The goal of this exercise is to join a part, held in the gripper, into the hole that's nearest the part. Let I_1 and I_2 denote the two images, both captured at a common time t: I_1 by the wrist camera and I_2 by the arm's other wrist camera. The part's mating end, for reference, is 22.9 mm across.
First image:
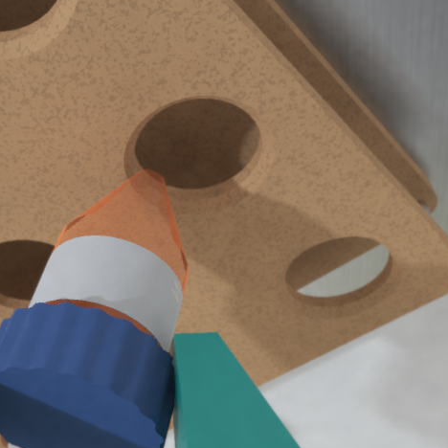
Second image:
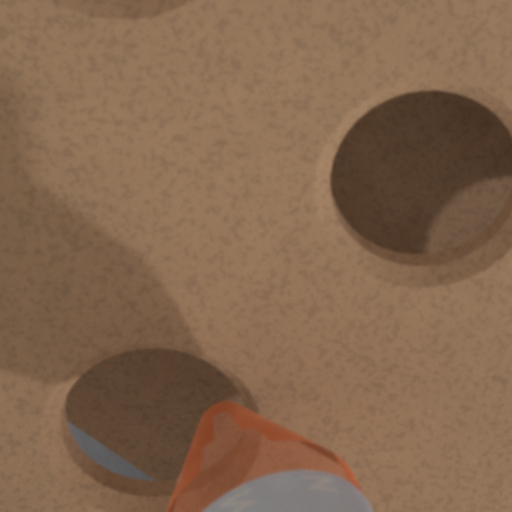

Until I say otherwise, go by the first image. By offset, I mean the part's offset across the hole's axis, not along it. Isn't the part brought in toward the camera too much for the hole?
No
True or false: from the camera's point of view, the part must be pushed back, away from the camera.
False
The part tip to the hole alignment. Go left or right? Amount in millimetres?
Right, 10 mm
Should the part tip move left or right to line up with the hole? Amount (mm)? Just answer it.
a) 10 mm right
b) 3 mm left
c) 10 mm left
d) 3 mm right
a
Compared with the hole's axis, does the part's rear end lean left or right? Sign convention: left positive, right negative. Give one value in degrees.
16
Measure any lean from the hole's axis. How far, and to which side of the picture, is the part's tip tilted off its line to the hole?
16° to the right
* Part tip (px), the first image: (149, 181)
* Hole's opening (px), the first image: (199, 159)
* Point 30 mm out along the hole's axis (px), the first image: (216, 281)
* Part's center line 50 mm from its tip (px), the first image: (71, 409)
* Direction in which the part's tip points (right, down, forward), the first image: [0.24, -0.76, 0.61]
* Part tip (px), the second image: (222, 420)
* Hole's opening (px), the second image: (153, 435)
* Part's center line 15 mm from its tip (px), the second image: (250, 496)
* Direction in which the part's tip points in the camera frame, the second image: [-0.40, -0.33, 0.85]
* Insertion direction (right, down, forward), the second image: [-0.14, -0.37, 0.92]
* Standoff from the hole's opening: 2 mm
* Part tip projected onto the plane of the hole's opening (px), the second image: (223, 410)
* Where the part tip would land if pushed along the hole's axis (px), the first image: (149, 173)
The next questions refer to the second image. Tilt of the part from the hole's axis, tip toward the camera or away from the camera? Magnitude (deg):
Away, 4°
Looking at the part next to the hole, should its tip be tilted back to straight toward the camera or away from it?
Its tip should be tilted back toward the camera.
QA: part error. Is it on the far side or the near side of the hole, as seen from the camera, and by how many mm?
Near side, 5 mm
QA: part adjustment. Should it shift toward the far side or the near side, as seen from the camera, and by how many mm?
Far side, 5 mm
